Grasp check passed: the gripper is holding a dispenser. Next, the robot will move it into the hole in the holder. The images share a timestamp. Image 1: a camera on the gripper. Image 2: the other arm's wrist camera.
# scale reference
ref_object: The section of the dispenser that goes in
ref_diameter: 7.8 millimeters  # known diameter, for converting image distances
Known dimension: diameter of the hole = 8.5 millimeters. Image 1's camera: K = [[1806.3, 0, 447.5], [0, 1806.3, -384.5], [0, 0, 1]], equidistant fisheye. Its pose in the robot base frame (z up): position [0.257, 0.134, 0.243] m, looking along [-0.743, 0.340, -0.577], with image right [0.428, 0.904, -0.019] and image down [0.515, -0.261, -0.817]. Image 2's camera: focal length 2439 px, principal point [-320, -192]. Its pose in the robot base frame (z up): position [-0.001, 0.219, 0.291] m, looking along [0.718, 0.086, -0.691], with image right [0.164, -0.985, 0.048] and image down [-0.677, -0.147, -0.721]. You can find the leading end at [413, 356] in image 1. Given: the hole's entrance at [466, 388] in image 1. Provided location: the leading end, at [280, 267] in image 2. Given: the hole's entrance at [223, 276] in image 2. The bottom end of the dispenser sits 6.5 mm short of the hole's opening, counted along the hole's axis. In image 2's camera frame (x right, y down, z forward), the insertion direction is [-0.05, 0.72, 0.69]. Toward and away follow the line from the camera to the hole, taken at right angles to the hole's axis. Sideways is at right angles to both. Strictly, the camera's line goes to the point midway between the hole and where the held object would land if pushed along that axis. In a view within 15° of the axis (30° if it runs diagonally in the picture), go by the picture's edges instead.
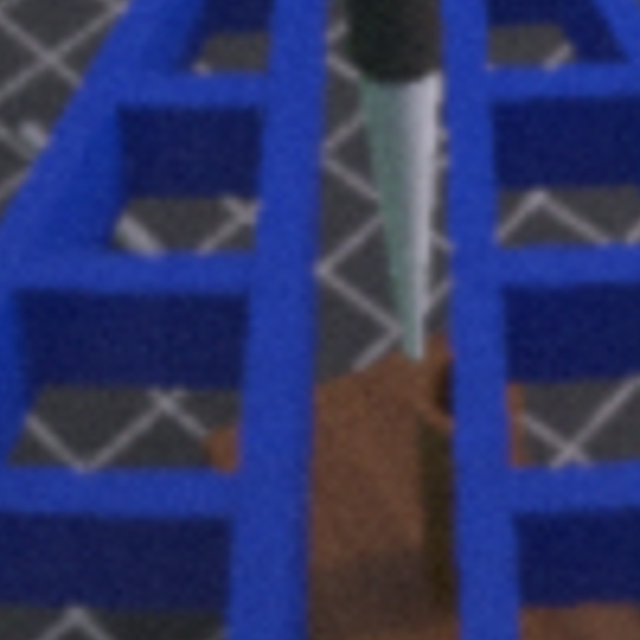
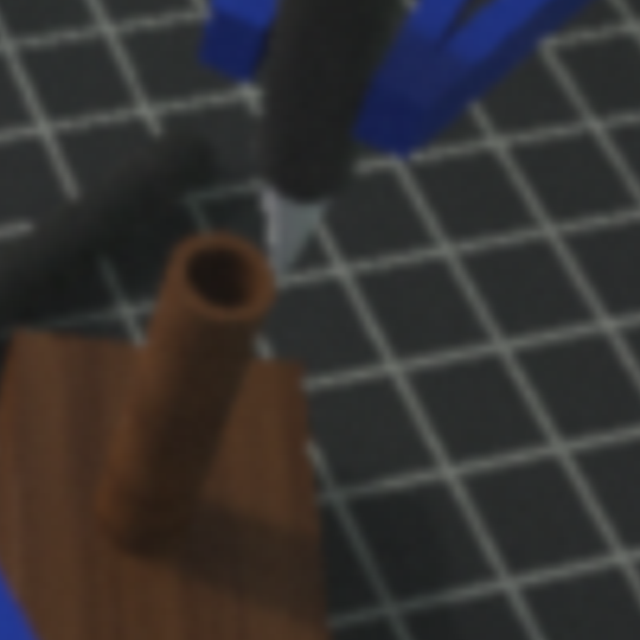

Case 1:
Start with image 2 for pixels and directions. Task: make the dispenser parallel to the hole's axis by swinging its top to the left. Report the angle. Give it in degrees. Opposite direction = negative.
-3

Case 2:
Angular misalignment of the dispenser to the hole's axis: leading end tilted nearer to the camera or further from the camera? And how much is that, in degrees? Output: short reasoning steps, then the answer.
If it were straight, the dispenser would be seen about 39° from end-on
It's seen about 17° from end-on
Its top leans 39 - 17 = 22° nearer to the camera, so its leading end points further from the camera
=> further, 22°

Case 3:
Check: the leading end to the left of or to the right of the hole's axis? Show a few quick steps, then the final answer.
Leading end at [280, 267], hole at [223, 276]
Gap along the axis ≈ 6.5 mm
Pushed straight in, it lands at [267, 303]
Its miss has a component of 50.7 px to the right
Scale that way ≈ 9.53 px/mm
Offset = 50.7 / 9.53 = 5.3 mm
=> right
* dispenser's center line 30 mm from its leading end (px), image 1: [400, 111]
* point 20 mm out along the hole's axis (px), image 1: [464, 287]
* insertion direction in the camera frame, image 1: [0.02, 0.82, 0.58]
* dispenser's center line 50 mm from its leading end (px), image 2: [316, 102]
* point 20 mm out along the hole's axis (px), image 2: [262, 163]
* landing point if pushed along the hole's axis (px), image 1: [415, 386]

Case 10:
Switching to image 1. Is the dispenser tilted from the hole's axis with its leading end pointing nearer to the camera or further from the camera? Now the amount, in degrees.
nearer, 22°
